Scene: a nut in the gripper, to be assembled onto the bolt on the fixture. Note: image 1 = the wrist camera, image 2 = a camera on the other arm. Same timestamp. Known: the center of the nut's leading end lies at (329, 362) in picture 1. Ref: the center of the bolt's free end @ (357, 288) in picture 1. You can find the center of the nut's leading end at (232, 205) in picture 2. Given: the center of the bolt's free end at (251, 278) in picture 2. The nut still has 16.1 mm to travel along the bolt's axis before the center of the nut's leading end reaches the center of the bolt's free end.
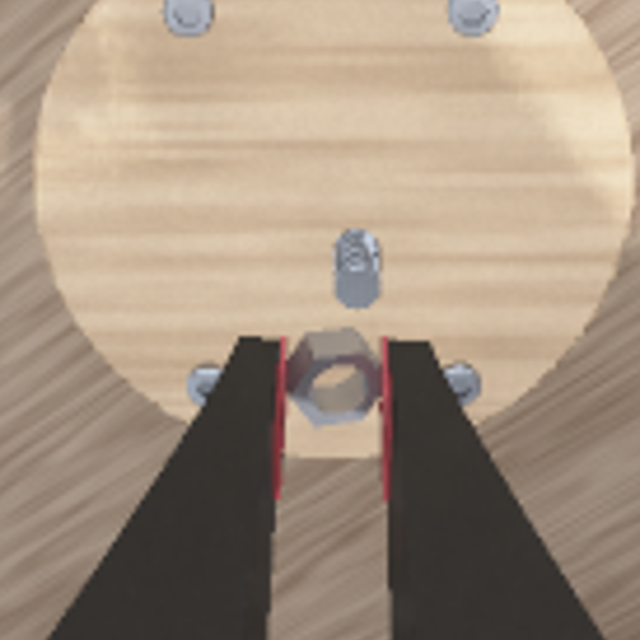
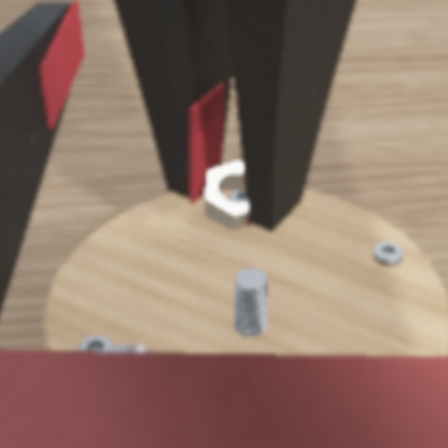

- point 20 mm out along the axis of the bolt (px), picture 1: (358, 367)

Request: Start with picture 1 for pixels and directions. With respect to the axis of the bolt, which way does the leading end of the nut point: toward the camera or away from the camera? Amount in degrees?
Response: 9.8 degrees toward

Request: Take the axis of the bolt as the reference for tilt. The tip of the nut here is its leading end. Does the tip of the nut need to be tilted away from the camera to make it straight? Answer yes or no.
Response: yes
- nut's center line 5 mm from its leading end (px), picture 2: (236, 188)

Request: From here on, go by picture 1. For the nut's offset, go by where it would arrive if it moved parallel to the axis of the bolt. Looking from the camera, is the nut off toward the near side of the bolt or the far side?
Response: Far side

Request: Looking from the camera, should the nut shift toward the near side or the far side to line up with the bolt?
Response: Near side

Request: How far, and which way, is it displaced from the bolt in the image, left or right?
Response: 3.2 mm left

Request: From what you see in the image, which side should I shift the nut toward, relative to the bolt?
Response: The right

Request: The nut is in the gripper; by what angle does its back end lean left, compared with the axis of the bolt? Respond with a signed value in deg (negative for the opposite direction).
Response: -13.3

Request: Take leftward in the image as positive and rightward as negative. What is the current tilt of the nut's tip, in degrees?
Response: 13.3°
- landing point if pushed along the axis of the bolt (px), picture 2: (231, 277)
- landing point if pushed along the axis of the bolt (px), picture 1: (330, 299)
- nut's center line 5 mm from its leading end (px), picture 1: (339, 389)
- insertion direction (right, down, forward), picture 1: [0.00, -0.51, 0.86]
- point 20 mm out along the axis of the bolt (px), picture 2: (254, 189)

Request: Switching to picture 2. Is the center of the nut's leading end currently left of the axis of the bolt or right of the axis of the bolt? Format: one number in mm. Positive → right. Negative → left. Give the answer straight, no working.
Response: -3.5

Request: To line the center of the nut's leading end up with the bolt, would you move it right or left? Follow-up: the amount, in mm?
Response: 3.5 mm right

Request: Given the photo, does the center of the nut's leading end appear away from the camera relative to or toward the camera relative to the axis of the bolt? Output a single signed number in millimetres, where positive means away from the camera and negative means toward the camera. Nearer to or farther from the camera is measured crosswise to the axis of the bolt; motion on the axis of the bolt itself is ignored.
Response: +0.4

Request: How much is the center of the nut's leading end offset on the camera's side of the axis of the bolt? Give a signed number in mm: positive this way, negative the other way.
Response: -0.4
